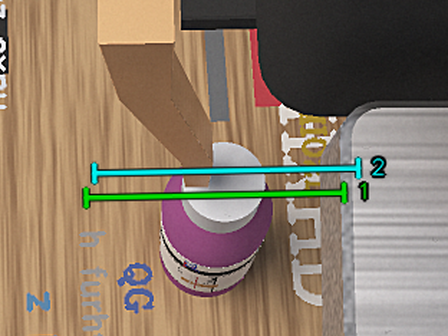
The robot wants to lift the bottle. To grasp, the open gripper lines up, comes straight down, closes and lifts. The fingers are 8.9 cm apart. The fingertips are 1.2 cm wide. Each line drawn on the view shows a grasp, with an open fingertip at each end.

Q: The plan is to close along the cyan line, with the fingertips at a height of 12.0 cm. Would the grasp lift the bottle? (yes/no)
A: no
